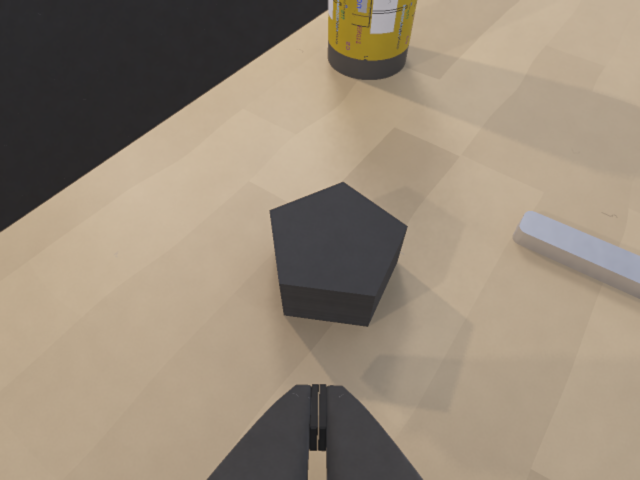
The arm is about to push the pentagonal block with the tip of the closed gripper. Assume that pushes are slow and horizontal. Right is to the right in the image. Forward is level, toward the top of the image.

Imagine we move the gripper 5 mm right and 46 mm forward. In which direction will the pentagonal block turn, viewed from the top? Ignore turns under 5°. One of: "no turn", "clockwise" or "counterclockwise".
no turn
